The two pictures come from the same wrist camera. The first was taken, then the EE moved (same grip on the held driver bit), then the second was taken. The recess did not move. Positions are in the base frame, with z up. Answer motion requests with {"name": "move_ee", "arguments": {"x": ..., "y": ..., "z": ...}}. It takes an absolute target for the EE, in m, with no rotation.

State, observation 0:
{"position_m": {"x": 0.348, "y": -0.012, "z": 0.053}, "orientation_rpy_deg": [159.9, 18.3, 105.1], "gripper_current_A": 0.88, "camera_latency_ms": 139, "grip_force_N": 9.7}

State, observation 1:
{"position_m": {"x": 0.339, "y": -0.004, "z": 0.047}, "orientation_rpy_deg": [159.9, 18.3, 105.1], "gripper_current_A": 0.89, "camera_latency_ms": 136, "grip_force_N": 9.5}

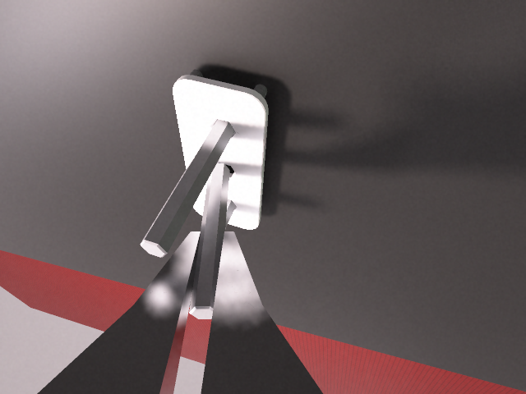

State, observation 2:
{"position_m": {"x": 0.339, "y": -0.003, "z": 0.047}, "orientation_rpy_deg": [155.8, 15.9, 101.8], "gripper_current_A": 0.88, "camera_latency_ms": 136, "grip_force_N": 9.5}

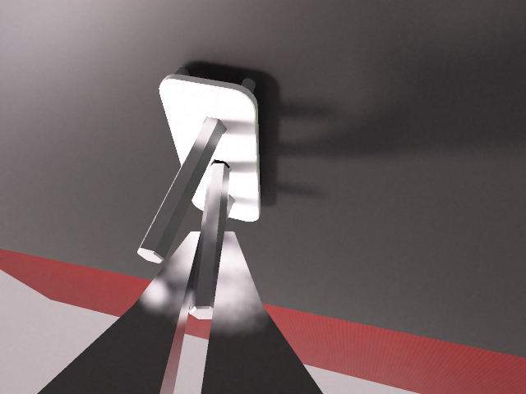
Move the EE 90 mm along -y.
{"name": "move_ee", "arguments": {"x": 0.339, "y": -0.093, "z": 0.047}}
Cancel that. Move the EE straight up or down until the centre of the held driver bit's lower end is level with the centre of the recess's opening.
{"name": "move_ee", "arguments": {"x": 0.339, "y": -0.003, "z": 0.046}}
